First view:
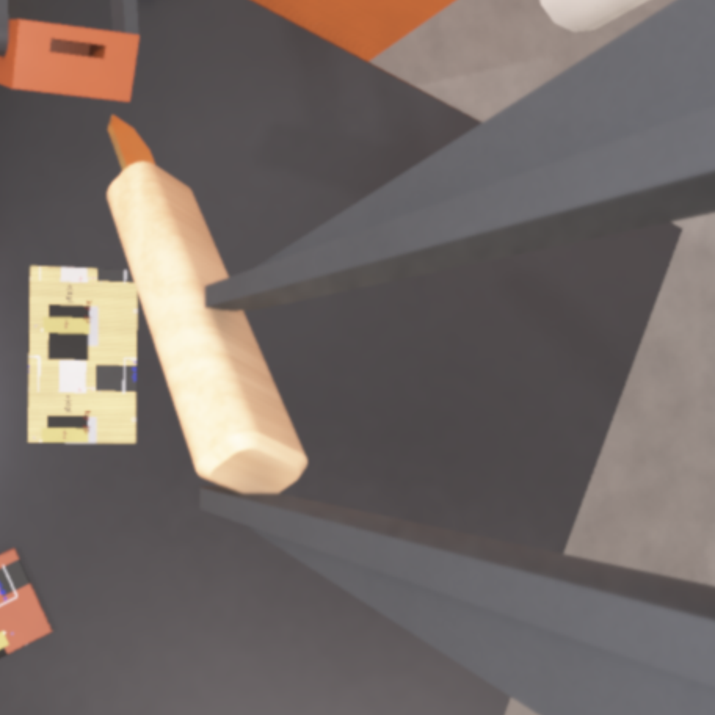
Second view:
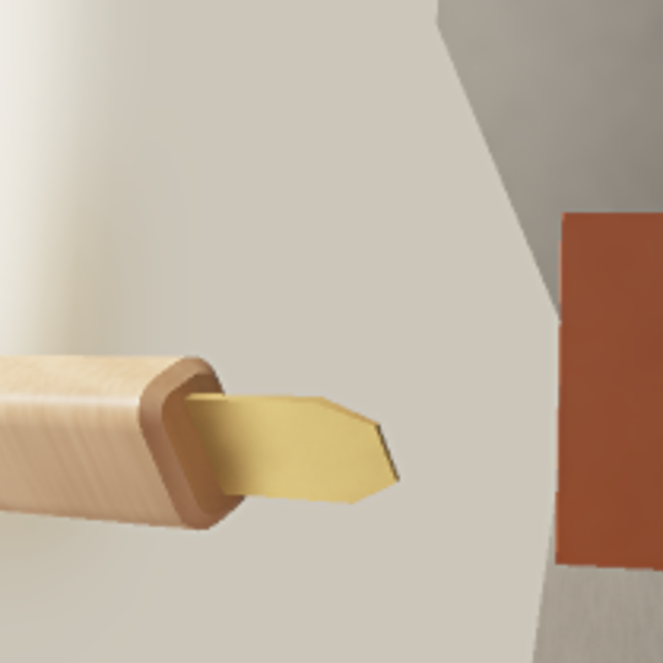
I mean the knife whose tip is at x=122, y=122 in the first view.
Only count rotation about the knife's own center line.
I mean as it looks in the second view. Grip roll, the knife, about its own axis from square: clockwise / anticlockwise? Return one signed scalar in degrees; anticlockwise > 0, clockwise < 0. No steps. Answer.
27
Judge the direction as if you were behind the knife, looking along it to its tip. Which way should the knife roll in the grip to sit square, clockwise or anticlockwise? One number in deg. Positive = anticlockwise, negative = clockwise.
27
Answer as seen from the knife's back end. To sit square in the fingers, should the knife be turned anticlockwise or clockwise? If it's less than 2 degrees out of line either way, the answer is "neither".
anticlockwise
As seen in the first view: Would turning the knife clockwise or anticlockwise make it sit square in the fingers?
anticlockwise
